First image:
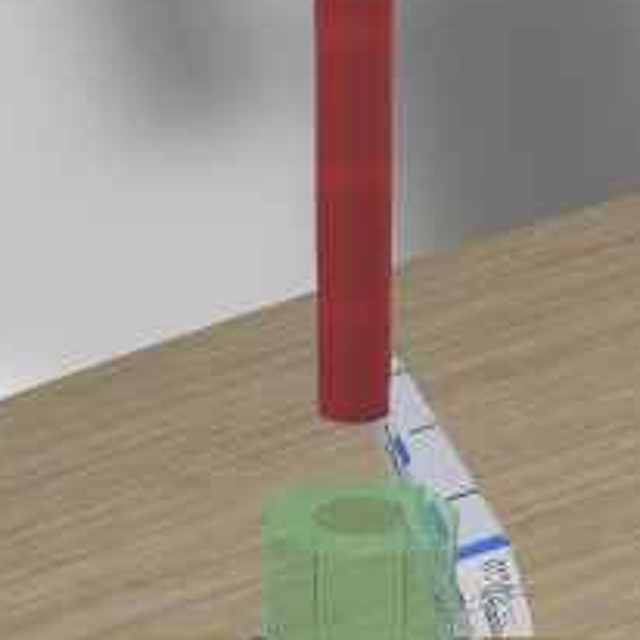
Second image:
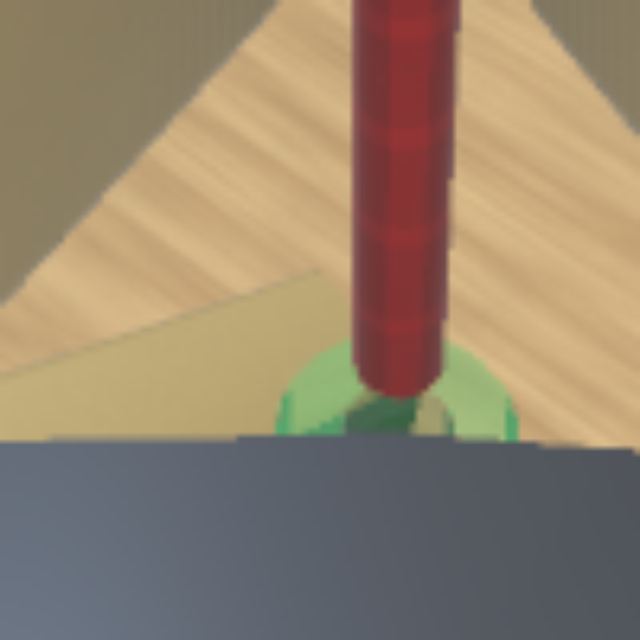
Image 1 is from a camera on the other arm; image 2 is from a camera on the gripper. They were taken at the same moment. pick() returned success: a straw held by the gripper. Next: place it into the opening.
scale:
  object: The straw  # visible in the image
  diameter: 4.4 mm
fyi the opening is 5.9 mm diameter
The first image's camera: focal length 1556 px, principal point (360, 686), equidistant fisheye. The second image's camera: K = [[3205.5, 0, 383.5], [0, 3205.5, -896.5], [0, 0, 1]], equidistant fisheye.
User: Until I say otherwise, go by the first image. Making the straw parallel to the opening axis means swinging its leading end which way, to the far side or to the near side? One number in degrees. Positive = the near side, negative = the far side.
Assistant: 0

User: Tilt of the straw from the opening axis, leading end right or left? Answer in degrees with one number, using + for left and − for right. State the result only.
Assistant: 0

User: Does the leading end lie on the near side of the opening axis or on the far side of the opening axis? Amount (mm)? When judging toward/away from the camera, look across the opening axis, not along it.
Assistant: Far side, 0.3 mm

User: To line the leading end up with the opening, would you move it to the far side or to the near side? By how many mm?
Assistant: Near side, 0.3 mm
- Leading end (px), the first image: (353, 410)
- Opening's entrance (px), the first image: (360, 515)
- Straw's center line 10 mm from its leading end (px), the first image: (353, 252)
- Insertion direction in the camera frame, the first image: [0.00, 0.86, 0.50]
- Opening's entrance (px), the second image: (397, 433)
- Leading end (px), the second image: (398, 359)
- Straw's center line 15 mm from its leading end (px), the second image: (402, 198)
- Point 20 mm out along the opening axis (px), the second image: (402, 227)
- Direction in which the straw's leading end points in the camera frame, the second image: [-0.01, 0.79, 0.62]
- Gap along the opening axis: 6.9 mm
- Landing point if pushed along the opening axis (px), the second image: (397, 425)
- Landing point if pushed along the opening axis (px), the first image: (354, 513)
